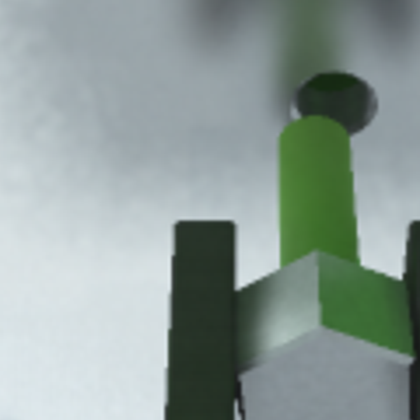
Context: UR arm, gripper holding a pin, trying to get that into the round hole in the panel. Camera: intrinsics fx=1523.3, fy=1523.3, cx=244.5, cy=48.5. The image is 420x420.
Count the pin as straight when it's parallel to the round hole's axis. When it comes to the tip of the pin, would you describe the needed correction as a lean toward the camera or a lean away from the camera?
Toward
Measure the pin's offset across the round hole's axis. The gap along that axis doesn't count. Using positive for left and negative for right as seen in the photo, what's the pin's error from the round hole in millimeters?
+2.0 mm
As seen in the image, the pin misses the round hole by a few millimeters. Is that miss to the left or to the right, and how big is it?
To the left, 2.0 mm
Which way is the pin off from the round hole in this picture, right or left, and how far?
Left, 2.0 mm
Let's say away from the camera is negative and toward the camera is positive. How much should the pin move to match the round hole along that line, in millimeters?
+2.2 mm
